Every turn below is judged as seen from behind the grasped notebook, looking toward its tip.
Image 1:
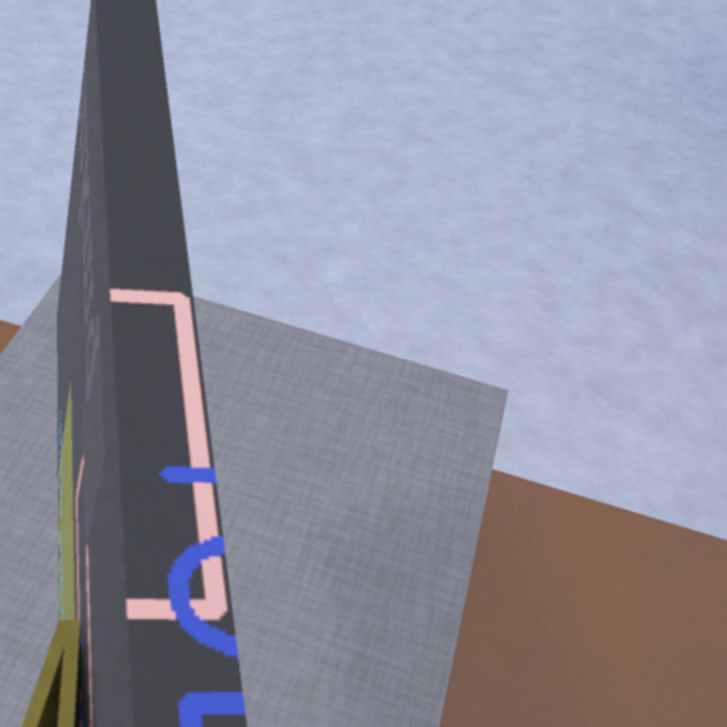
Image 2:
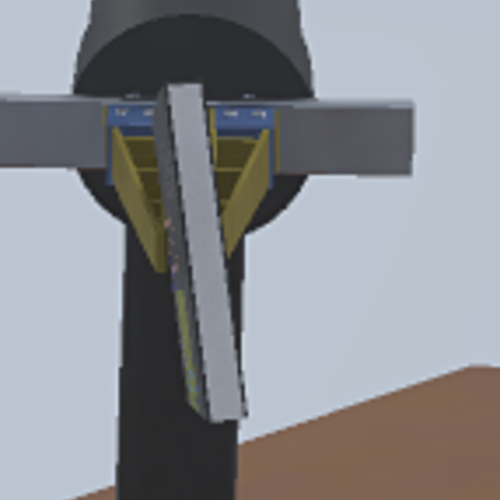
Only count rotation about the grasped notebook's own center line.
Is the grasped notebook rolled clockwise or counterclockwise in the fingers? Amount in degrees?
7 degrees clockwise
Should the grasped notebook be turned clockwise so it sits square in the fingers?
no
